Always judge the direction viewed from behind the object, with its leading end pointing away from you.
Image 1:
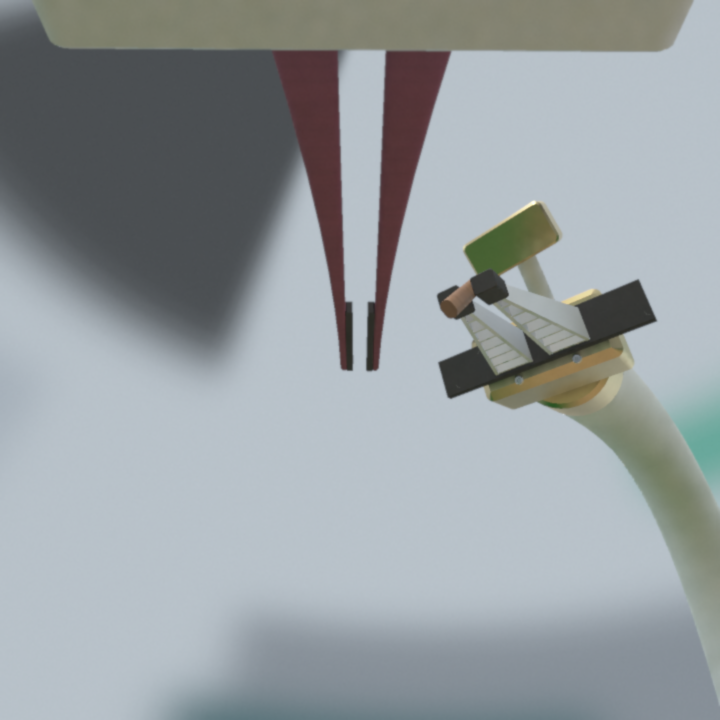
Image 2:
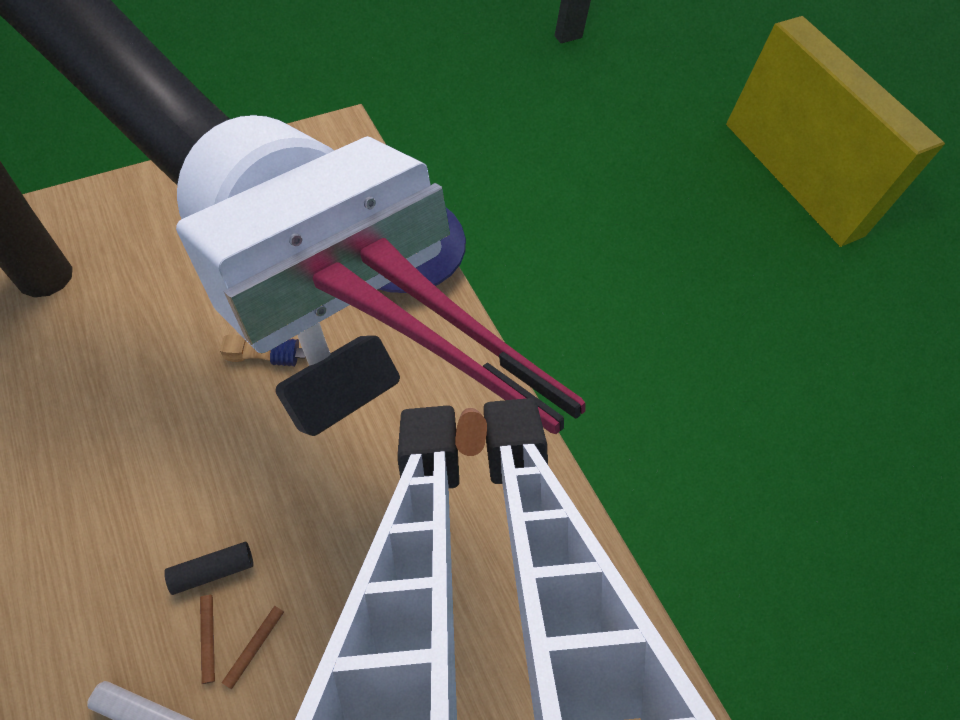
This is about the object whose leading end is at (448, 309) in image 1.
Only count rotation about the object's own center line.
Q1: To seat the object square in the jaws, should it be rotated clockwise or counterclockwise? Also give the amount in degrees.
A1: 12° counterclockwise
